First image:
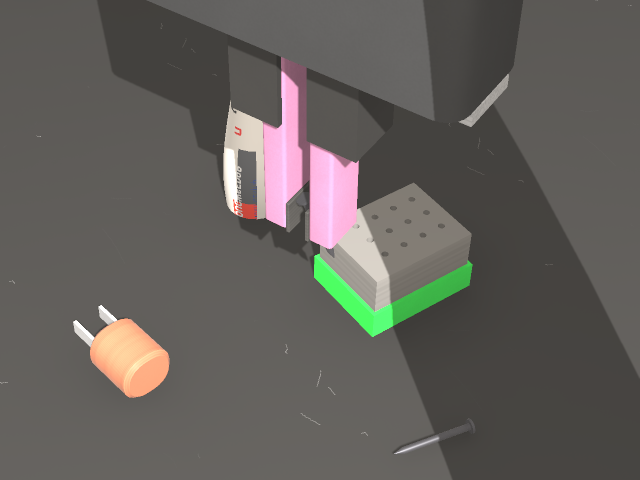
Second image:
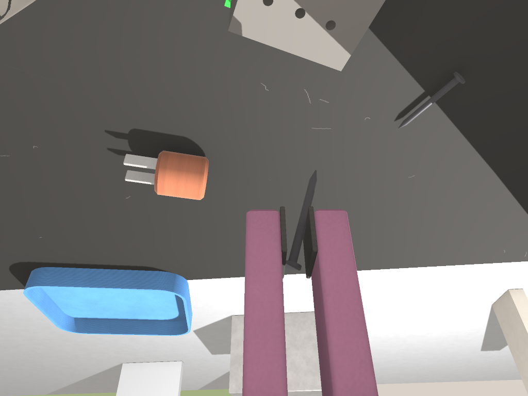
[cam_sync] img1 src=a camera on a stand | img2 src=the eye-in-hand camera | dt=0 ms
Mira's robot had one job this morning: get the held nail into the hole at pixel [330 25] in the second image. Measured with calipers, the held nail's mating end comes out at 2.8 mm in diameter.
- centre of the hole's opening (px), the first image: [384, 254]
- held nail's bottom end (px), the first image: [334, 257]
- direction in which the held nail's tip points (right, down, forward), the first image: [0.34, 0.65, 0.68]
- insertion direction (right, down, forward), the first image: [-0.02, 0.72, 0.70]
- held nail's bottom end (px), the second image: [315, 170]
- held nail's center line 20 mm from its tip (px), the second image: [302, 223]
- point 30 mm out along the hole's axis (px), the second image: [345, 85]
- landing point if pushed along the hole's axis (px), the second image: [309, 118]
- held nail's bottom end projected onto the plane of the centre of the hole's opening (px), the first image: [332, 303]
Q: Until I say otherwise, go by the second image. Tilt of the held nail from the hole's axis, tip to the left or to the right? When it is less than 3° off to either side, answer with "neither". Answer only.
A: right
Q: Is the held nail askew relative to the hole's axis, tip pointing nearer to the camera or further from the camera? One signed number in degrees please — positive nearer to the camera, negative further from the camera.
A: 9
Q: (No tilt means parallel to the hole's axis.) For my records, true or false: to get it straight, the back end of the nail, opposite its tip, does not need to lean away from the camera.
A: True
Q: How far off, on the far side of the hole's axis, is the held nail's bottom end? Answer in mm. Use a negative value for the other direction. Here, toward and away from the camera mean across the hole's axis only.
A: 34
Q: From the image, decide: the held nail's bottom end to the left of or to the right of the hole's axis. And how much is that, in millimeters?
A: 12 mm left
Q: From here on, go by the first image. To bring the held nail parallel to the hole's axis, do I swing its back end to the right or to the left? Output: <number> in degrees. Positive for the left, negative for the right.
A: -21
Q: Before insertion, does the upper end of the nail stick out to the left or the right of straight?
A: left
